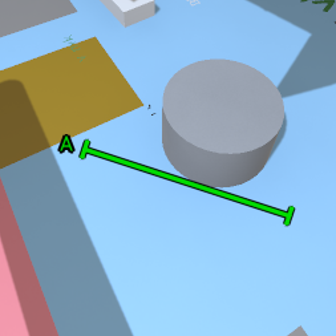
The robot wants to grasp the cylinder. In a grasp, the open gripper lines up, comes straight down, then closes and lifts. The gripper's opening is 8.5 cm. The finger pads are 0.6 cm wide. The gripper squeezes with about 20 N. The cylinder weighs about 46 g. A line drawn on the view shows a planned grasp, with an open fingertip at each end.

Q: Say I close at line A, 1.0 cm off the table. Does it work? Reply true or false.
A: false
